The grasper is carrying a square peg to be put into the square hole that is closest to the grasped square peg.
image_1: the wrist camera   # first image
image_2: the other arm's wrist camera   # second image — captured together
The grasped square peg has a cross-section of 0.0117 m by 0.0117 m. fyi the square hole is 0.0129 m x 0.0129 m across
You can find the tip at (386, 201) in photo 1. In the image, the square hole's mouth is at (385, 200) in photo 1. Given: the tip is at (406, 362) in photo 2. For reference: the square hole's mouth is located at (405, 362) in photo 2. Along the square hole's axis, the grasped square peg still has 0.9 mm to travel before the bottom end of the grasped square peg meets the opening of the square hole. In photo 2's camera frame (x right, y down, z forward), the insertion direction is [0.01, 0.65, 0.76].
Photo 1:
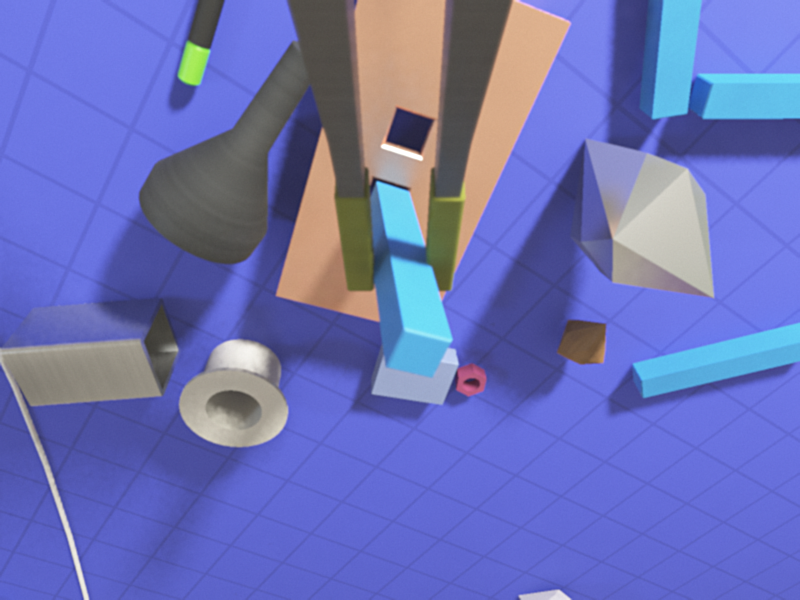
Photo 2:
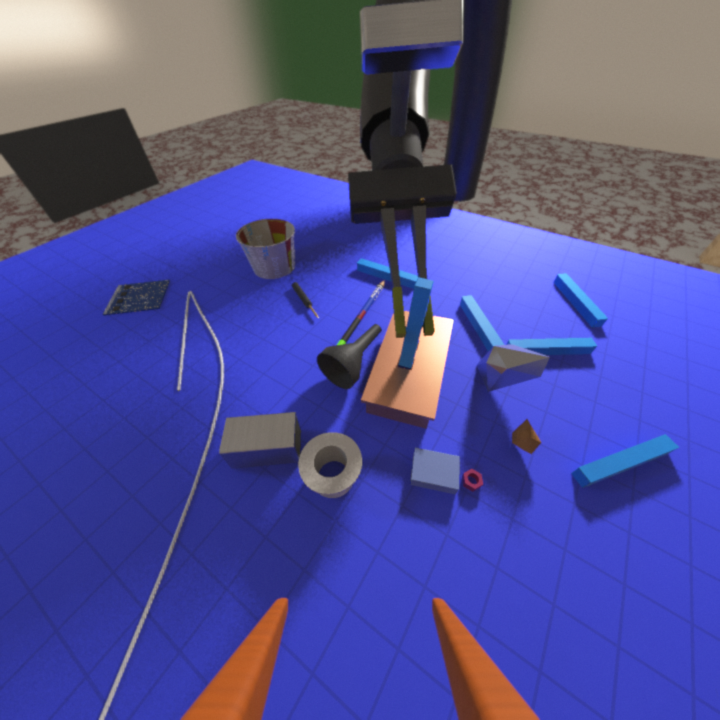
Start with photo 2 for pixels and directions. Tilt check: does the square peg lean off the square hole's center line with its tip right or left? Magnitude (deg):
3 deg left

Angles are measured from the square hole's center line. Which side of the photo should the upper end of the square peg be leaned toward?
The left.

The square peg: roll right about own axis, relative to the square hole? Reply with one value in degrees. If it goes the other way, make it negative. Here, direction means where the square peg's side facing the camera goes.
-2

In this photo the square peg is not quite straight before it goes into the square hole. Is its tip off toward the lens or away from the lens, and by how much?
Toward the lens, 2°

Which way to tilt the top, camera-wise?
Toward the camera.

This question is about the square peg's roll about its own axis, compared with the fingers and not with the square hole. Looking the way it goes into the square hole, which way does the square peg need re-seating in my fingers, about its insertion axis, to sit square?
Counterclockwise

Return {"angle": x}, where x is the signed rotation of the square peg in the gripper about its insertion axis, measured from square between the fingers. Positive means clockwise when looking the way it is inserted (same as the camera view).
{"angle": 21}
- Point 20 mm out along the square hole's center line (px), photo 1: (386, 227)
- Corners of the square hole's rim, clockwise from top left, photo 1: (372, 177), (409, 189), (396, 221), (361, 211)
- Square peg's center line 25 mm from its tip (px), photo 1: (393, 234)
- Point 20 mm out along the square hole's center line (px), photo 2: (407, 347)
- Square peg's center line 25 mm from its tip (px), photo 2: (410, 342)
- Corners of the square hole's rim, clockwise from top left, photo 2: (400, 356), (414, 359), (411, 369), (397, 366)
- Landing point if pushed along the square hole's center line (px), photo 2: (406, 362)
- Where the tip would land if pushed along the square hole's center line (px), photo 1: (386, 200)

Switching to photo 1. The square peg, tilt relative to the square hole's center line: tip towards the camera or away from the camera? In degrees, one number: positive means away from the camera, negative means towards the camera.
1
